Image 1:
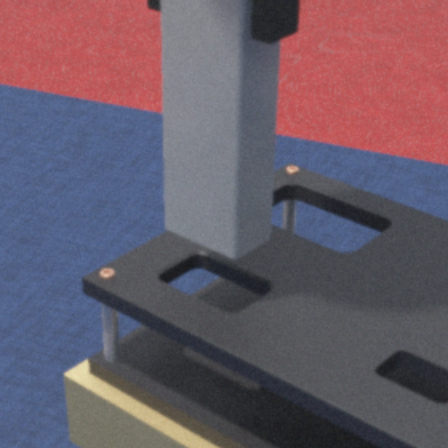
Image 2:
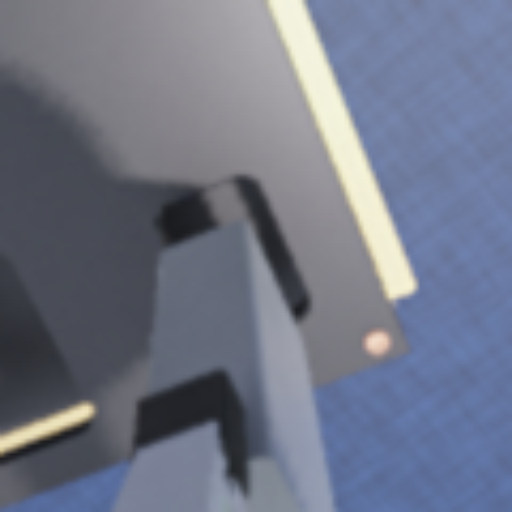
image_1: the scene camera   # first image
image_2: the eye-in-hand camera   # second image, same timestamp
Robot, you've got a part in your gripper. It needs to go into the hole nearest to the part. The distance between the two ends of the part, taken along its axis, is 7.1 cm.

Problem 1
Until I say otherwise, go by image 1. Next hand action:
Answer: It's lined up and straight, so slide it straight in.
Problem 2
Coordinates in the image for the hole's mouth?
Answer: (214, 280)
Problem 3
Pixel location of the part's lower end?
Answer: (217, 232)
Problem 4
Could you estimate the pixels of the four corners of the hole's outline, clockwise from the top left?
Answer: (153, 275), (197, 249), (276, 285), (233, 313)
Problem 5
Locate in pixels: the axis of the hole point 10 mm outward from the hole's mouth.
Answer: (214, 251)
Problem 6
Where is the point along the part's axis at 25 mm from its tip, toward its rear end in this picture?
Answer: (218, 152)
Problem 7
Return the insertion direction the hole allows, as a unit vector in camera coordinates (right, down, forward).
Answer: [0.01, 0.79, 0.61]
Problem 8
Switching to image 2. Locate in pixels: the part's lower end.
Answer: (232, 302)
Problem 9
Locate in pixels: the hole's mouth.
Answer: (234, 264)
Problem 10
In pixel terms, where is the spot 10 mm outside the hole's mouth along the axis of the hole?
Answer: (236, 286)
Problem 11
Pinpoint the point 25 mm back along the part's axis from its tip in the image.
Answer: (237, 373)
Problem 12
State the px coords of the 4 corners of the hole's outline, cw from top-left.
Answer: (152, 213), (251, 173), (313, 313), (218, 350)
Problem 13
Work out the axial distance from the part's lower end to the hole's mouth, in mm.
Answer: 15.9
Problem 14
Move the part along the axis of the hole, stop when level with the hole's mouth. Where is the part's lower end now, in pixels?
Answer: (230, 266)
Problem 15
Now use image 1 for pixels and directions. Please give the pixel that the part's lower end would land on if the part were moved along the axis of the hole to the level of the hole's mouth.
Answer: (216, 279)
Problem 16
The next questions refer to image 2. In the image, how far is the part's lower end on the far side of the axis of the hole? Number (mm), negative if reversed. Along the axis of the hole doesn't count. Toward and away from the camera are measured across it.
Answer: 0.3
